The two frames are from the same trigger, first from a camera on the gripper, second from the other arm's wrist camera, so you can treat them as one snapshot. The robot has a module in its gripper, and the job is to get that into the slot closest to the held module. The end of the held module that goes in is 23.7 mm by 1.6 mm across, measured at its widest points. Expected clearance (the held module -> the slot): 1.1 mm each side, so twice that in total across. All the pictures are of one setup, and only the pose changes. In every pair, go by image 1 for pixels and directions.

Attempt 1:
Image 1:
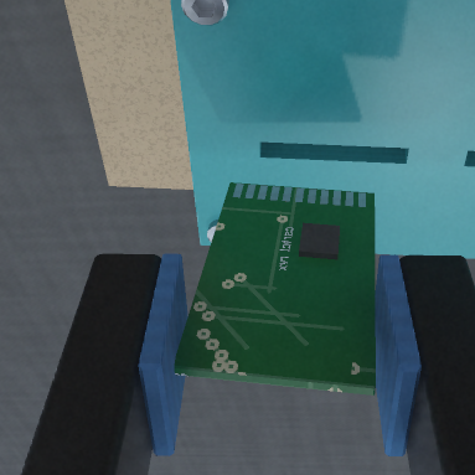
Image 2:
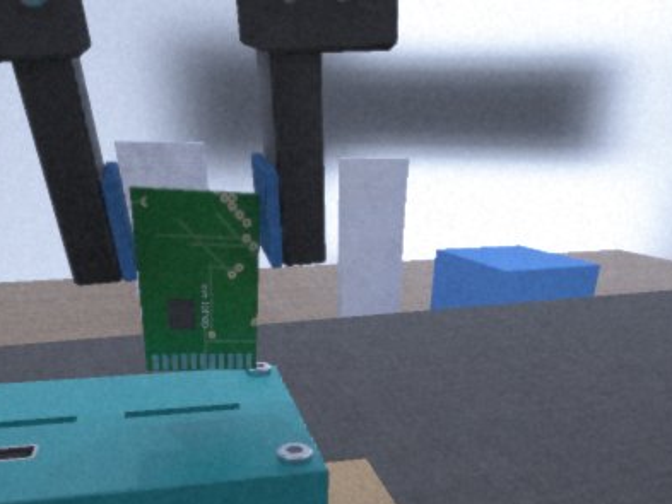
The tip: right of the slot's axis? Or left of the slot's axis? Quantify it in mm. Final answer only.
Left, 5.2 mm
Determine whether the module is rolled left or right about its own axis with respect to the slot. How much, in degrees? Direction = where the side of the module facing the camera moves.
Left, 0.8 degrees
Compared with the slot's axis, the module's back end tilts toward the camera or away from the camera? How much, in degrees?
Toward, 9.0 degrees
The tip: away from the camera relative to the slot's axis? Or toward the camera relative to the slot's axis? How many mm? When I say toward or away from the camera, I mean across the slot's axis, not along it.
Toward, 0.1 mm
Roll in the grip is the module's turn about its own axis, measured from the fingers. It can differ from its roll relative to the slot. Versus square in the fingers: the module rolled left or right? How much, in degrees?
Left, 0.2 degrees
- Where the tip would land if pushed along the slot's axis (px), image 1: (303, 151)

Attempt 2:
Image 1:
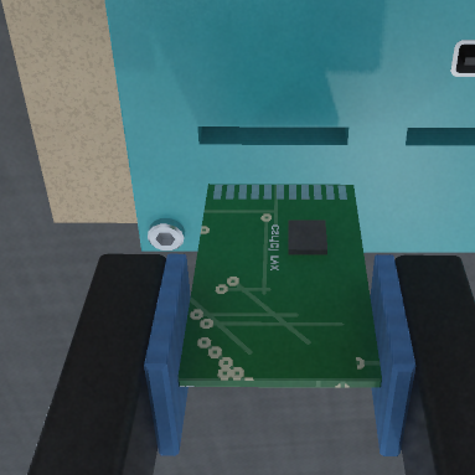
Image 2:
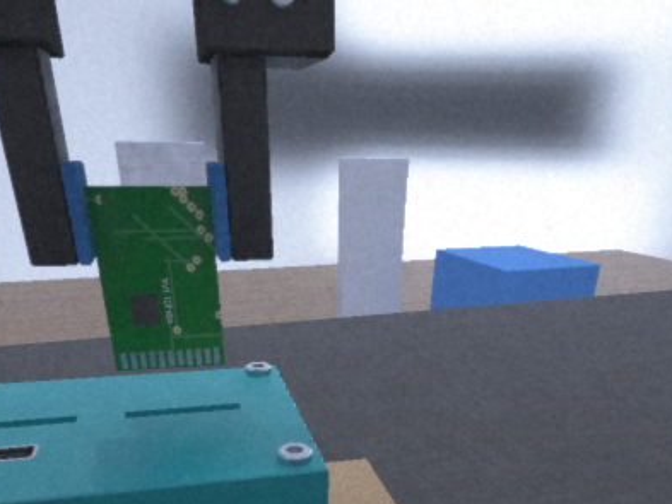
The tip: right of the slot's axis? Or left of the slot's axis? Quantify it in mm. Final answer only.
Right, 1.4 mm
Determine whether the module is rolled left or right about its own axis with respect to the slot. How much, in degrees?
0.0 degrees
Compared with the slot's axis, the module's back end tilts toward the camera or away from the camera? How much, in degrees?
0.0 degrees
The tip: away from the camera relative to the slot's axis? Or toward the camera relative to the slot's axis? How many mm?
Away, 4.0 mm
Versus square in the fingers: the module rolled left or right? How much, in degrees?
0.0 degrees
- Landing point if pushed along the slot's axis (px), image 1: (281, 154)

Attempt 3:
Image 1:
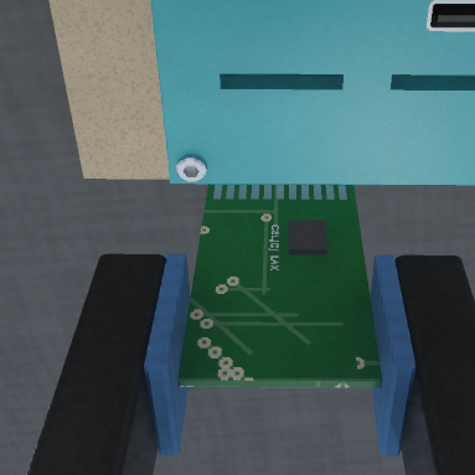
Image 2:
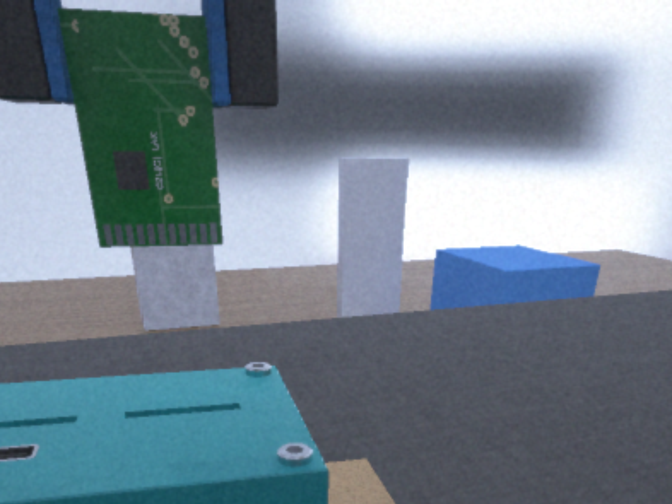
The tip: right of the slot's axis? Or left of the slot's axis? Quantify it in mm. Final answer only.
0.0 mm
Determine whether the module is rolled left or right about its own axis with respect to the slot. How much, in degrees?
0.0 degrees
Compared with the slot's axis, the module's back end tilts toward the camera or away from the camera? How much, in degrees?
0.0 degrees
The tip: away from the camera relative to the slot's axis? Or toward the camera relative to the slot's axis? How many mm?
0.0 mm
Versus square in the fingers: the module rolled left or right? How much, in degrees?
0.0 degrees
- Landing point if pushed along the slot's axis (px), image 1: (281, 81)
